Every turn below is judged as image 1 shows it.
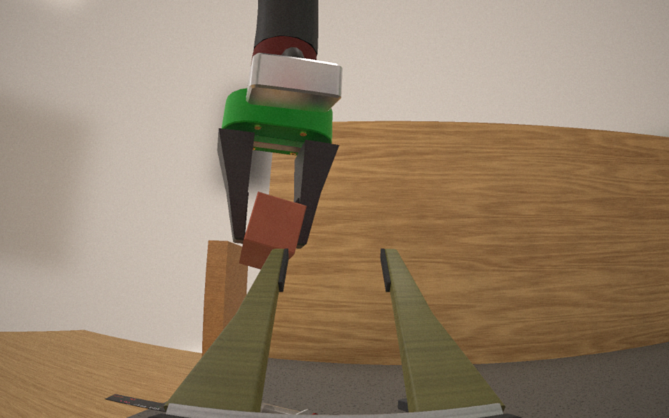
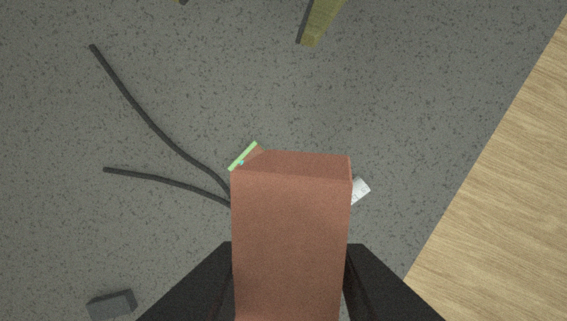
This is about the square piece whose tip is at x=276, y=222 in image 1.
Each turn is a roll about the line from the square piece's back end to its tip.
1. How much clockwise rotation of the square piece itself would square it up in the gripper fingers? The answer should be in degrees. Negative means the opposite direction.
-12
